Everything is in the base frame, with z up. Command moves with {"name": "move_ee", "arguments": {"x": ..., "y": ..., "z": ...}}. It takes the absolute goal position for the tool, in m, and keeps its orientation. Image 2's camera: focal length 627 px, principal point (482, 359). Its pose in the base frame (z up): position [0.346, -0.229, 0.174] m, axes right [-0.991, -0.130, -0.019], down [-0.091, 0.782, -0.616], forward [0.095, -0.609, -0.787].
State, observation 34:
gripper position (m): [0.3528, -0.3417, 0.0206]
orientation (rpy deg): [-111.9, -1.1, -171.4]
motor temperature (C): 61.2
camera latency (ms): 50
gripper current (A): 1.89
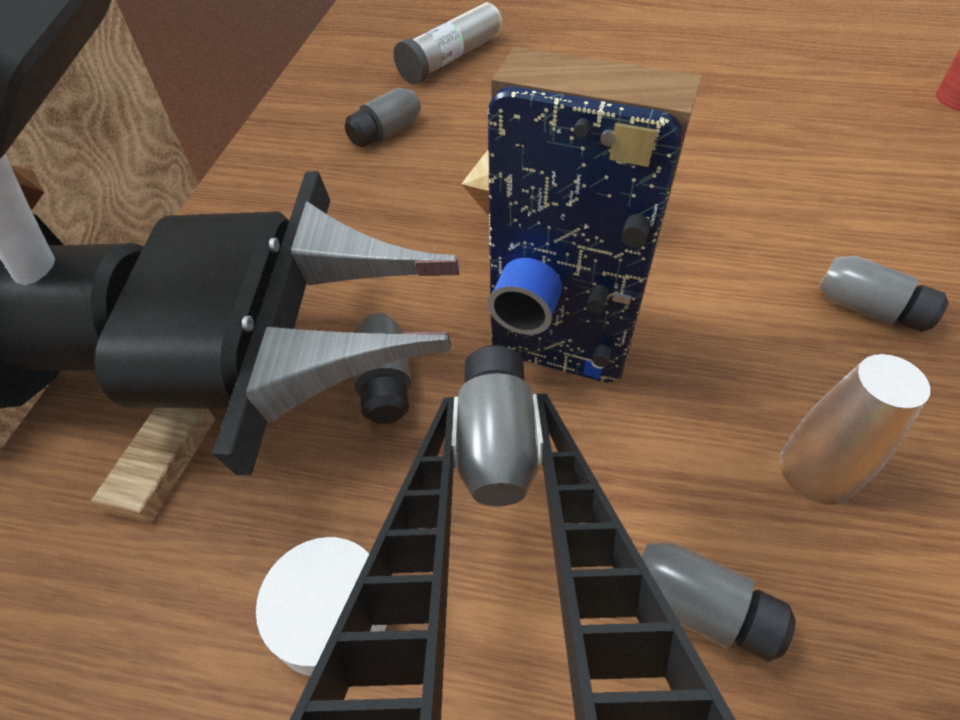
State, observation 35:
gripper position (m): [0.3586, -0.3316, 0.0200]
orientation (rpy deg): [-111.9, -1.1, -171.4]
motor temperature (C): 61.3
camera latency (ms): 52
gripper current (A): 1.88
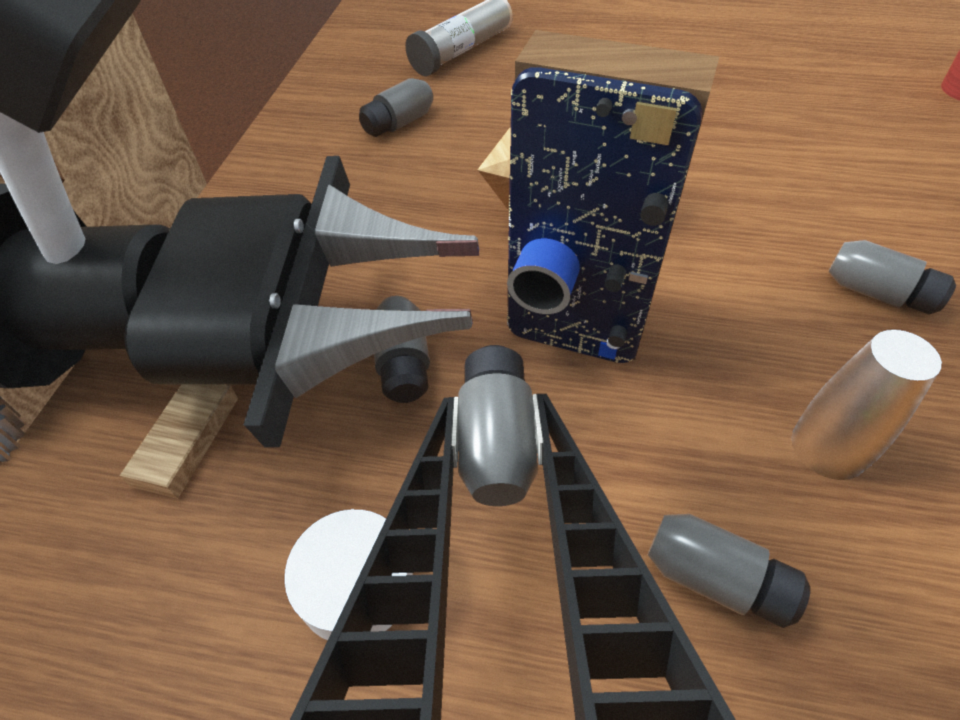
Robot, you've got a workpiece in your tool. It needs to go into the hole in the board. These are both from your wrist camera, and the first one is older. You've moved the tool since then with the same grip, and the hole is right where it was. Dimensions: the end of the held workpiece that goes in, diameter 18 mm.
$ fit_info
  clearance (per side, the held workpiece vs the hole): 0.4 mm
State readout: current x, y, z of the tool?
[0.3586, -0.3316, 0.0200]
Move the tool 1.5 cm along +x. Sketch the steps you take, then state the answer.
Now at [0.3586, -0.3316, 0.0200]
Move by [0.0150, 0.0000, 0.0000]
x: 0.3586 + 0.0150 = 0.3736
y: -0.3316 + 0.0000 = -0.3316
z: 0.0200 + 0.0000 = 0.0200
Answer: {"name": "move_ee", "arguments": {"x": 0.3736, "y": -0.3316, "z": 0.0200}}
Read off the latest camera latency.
52 ms
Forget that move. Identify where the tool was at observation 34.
[0.3528, -0.3417, 0.0206]
